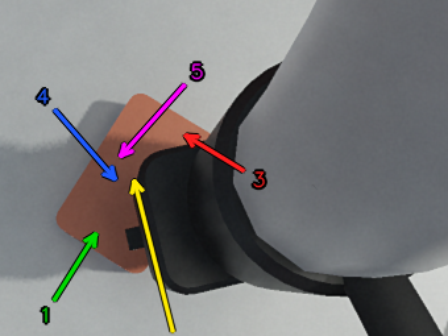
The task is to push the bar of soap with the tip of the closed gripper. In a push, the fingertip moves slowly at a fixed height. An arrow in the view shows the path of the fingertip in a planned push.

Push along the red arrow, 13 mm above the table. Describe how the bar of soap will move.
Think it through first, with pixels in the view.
The push goes from (242, 170) to (186, 135).
In the view, it goes mostly left.
The center of mass is at (137, 185).
The push's line passes above the center of mass.
Pushing left, above the center of mass, turns it counterclockwise.
Answer: It slides, and turns counterclockwise by about 30° (seen from above).
